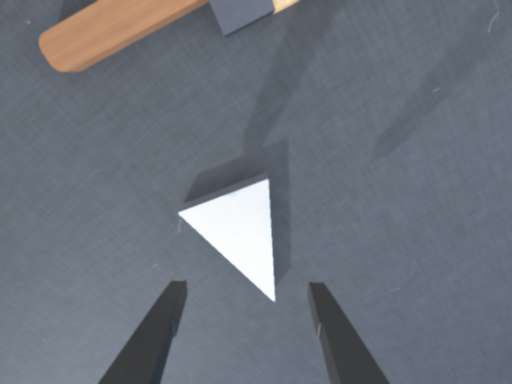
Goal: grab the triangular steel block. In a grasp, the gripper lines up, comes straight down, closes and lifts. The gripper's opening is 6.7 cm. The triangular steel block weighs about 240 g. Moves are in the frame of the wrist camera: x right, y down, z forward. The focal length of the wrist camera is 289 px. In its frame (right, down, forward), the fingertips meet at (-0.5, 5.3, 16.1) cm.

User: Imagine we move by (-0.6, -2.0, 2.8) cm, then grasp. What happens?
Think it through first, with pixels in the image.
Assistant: Open fingertips: (187, 242) and (290, 243)
Their height above the table: 0.6 cm
Way in: clear.
The fingers overlap it by 0.6 cm from their tips.
Width at the pads: 3.9 cm
Once gripped, the pads press on it about 20° from head-on.
Weight: about 240 g
Center of mass: (242, 230), 1.0 cm horizontally from the middle of where it's gripped
The pads can hold that.
Answer: It's held firmly, and lifts cleanly.

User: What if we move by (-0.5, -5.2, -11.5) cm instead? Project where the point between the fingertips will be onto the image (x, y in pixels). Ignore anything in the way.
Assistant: (195, 201)

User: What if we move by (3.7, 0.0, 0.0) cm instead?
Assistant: (314, 287)

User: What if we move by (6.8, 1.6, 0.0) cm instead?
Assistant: (370, 316)

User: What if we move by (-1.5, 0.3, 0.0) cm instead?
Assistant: (220, 293)

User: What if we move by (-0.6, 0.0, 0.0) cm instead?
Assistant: (237, 287)

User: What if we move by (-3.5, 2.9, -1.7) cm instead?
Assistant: (176, 357)

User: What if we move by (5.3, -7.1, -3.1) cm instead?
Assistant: (363, 152)

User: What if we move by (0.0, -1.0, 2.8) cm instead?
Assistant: (249, 257)
